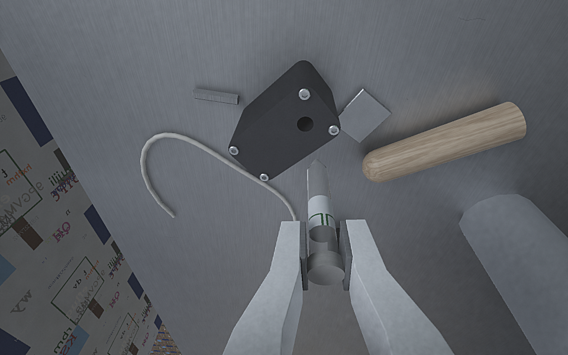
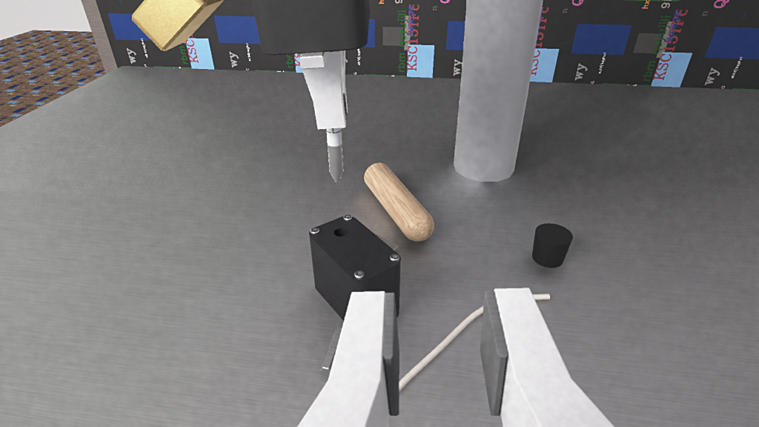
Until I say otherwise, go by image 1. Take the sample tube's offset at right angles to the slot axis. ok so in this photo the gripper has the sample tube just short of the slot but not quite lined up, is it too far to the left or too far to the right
too far to the right
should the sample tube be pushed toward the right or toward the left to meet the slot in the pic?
toward the left
